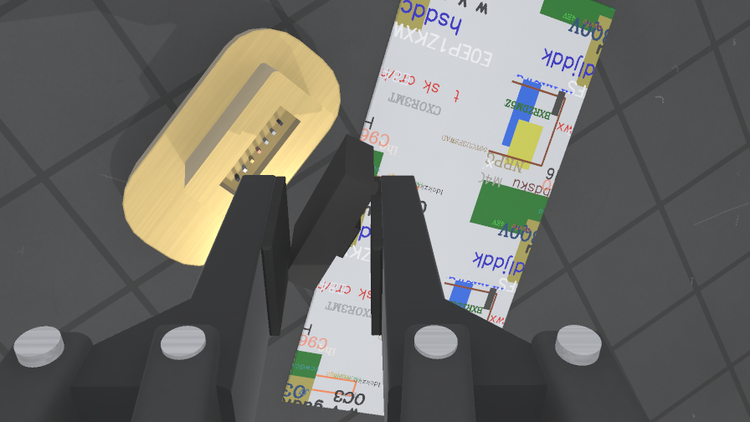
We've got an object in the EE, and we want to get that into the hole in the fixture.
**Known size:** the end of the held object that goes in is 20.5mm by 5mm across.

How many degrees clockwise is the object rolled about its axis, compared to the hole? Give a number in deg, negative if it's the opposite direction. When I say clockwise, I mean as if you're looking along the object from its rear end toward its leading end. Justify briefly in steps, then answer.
Across its leading end, its midline runs from (319, 180) to (345, 192)
Matched to the hole, that would run from (321, 177) to (343, 194)
So it's rolled about 14° anticlockwise
Answer: -14

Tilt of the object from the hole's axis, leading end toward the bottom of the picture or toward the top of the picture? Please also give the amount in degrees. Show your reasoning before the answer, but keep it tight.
Leading end at (332, 186)
10 mm back along its center line: (330, 218)
If it were straight, that would be at (344, 200)
The difference has a component of 17.7 px toward the bottom of the picture
At about 6.03 px/mm, that's 17.7 / 6.03 = 2.9 mm
Its rear end leans asin(2.9 / 10) = 17° that way, so its leading end points toward the top of the picture
Answer: Up, 17 degrees

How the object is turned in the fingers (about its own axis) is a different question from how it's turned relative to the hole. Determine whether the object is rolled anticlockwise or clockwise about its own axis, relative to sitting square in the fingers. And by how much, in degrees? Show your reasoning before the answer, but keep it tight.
Across its leading end, its midline runs from (319, 180) to (345, 192)
Square in the fingers, that would run from (318, 186) to (347, 186)
So it's rolled about 28° clockwise
Answer: Clockwise, 28 degrees

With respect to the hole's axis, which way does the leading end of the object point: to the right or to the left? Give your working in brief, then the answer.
Leading end at (332, 186)
10 mm back along its center line: (330, 218)
If it were straight, that would be at (344, 200)
The difference has a component of 14.1 px to the left
At about 6.15 px/mm, that's 14.1 / 6.15 = 2.3 mm
Its rear end leans asin(2.3 / 10) = 13° that way, so its leading end points to the right
Answer: Right

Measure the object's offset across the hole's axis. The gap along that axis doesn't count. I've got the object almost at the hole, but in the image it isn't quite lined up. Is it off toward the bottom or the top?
bottom

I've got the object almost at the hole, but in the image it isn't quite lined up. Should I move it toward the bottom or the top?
top
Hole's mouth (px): (260, 153)
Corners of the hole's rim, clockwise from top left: (280, 105), (300, 121), (240, 199), (219, 185)
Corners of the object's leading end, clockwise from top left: (346, 132), (373, 145), (319, 234), (294, 224)
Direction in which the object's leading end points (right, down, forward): [-0.01, -0.54, 0.84]
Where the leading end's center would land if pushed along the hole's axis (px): (305, 153)
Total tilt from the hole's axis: 22 degrees
